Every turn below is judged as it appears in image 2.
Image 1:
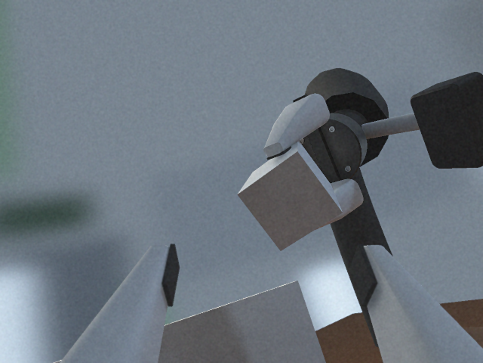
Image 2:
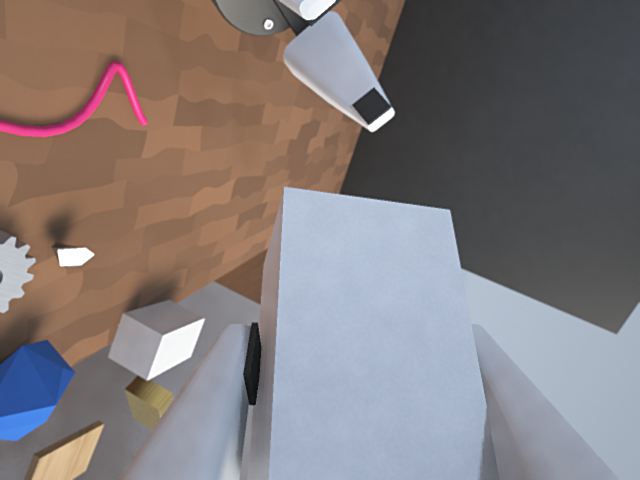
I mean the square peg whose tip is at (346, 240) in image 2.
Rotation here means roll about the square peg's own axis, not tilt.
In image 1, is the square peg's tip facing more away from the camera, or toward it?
Toward
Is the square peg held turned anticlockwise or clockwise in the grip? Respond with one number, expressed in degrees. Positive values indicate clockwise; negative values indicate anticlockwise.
13
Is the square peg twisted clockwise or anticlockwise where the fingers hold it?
Clockwise
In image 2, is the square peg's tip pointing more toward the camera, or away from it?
Away
